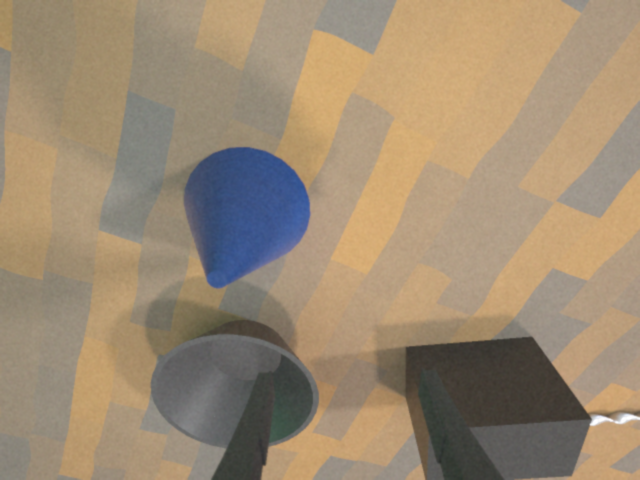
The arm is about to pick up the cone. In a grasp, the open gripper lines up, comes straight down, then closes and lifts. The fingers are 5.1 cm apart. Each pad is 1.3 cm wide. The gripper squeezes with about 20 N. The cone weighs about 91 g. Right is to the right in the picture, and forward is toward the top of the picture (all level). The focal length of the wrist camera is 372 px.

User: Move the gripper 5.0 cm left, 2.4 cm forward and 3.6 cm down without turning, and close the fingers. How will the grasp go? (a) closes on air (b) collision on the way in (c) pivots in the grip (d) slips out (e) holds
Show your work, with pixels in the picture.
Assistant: Open fingertips: [158, 270] and [283, 268]
Their height above the table: 6.4 cm
Way in: clear.
The fingers overlap it by 0.6 cm from their tips.
Width at the pads: 1.2 cm
Once gripped, the pads press on it about 25° from head-on.
Weight: about 91 g
Center of mass: [240, 224], 0.1 cm horizontally from the middle of where it's gripped
The pads can hold that.
Answer: e

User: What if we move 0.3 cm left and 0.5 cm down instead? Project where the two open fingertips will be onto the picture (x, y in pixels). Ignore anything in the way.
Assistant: [266, 372] and [408, 370]

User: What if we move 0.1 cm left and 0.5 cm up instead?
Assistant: [270, 396] and [421, 394]

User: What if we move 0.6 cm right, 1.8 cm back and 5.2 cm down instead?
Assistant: [299, 323] and [402, 321]

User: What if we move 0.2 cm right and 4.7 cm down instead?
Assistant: [289, 301] and [400, 299]
